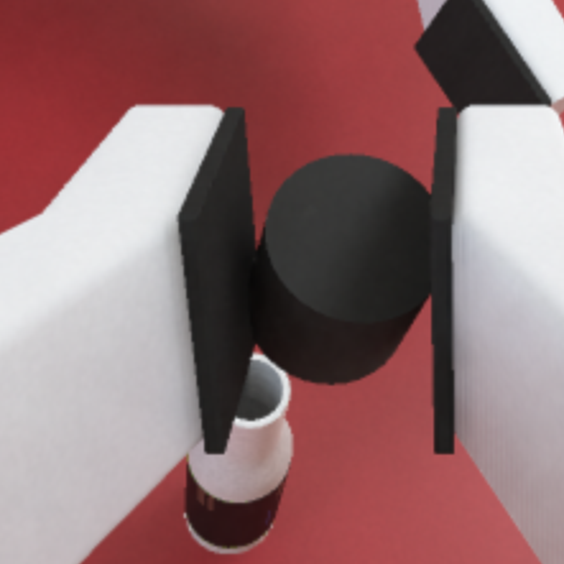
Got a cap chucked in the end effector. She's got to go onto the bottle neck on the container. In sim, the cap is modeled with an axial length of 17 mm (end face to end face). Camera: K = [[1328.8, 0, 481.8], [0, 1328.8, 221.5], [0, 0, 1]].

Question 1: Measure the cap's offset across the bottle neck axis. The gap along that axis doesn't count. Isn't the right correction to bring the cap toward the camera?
No
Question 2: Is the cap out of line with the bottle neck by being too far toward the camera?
Yes
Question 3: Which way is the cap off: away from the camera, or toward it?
toward
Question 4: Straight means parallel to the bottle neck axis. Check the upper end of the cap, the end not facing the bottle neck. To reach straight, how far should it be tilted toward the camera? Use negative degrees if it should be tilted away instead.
-2°
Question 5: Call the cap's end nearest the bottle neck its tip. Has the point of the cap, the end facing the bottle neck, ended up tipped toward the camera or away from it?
Away from it
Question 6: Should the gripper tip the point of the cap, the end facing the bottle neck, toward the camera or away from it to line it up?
Toward the camera
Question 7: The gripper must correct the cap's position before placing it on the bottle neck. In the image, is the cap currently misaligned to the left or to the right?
To the right
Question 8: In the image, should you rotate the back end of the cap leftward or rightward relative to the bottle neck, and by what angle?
Leftward, 3°
